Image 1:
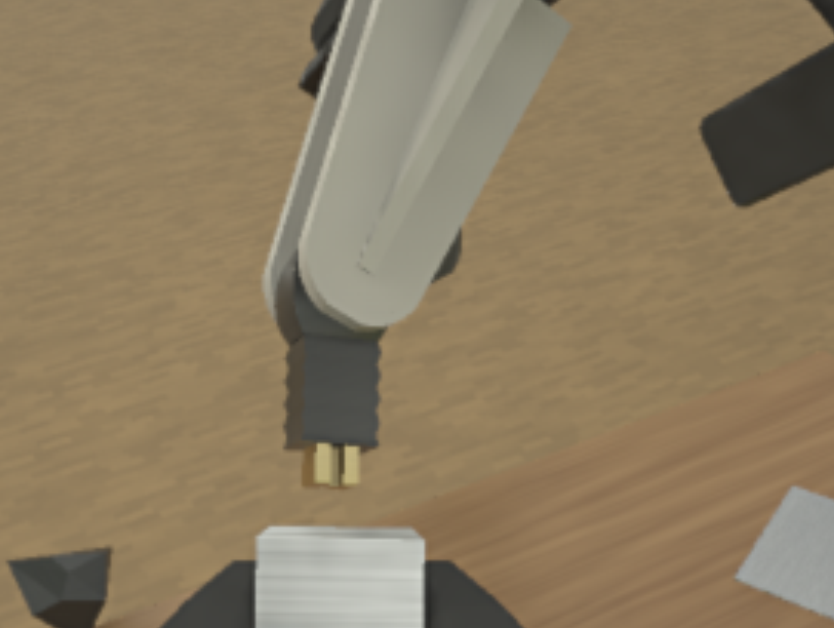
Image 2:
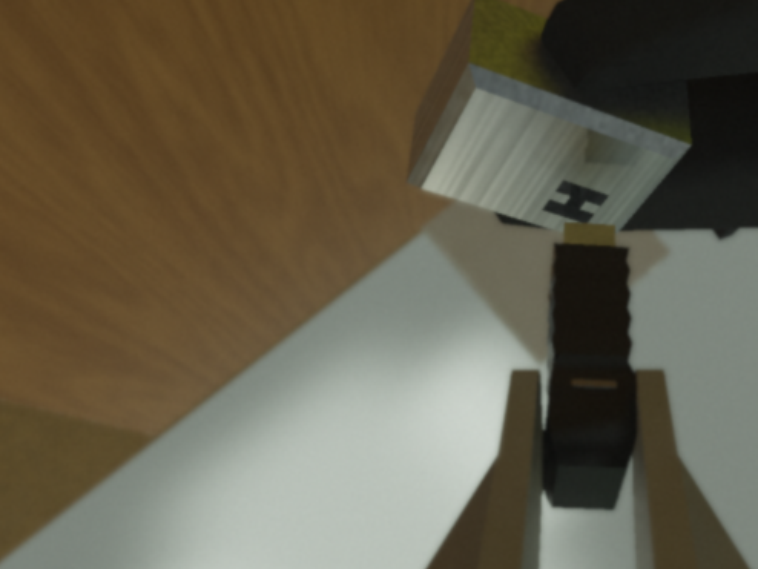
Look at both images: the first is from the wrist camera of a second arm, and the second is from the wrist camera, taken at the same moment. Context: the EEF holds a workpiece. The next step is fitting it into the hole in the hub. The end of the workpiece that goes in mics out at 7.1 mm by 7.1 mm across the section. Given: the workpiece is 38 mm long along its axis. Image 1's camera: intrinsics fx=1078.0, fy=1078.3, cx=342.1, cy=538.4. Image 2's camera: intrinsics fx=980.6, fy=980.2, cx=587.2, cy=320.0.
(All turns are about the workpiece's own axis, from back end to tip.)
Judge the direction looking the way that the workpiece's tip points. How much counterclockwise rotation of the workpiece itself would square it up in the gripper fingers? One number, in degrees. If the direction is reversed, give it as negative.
5
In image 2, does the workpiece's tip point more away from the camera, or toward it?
Away
